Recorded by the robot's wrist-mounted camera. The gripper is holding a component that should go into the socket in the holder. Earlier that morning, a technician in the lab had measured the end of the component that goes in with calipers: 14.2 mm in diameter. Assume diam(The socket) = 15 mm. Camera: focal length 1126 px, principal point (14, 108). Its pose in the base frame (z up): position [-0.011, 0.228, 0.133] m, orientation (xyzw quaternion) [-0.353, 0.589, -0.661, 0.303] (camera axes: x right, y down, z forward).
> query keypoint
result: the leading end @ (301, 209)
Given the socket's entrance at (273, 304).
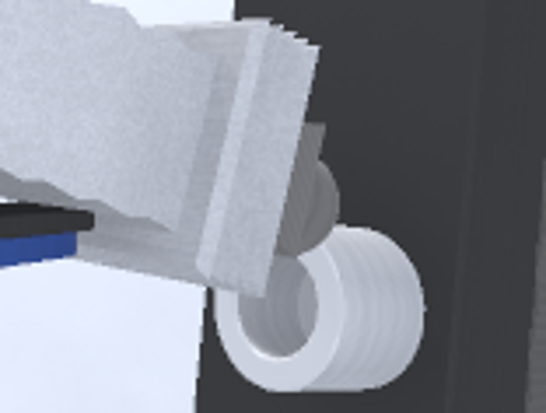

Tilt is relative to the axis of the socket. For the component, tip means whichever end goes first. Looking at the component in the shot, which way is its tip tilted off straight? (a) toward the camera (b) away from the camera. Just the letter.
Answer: b
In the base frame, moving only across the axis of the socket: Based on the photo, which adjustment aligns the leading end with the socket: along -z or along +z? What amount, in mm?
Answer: 14.1 mm -z
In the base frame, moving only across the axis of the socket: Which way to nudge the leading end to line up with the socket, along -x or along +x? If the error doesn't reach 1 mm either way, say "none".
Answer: +x
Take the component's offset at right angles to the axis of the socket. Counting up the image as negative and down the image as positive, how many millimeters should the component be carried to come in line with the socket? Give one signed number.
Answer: +13.4 mm
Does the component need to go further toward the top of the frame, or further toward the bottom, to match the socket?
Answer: Further toward the bottom
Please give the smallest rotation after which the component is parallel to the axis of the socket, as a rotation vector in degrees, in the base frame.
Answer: [-10, 0, -1]
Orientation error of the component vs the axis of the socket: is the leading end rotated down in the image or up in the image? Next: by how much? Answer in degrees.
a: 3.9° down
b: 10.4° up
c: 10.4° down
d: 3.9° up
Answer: c
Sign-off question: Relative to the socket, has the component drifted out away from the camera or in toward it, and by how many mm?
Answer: In toward the camera, 9.5 mm
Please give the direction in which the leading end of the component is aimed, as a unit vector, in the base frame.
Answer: [0.02, -0.98, -0.18]
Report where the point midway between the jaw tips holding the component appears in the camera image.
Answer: (64, 89)
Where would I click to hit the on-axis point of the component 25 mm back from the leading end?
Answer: (174, 158)
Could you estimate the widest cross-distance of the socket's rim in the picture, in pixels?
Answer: 106
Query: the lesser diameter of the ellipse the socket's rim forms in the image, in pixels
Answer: 79
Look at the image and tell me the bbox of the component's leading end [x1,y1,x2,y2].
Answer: [266, 166, 339, 253]
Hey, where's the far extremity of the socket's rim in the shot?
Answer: (235, 300)
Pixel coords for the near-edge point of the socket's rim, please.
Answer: (315, 309)
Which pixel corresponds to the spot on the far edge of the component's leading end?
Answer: (266, 208)
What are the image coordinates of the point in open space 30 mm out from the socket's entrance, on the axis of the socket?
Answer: (114, 298)
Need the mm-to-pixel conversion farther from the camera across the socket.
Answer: 5.3
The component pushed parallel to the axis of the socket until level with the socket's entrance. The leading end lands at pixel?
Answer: (330, 212)
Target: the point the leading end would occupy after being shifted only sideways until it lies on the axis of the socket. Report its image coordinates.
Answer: (245, 303)
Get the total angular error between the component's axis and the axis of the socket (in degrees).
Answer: 10.5
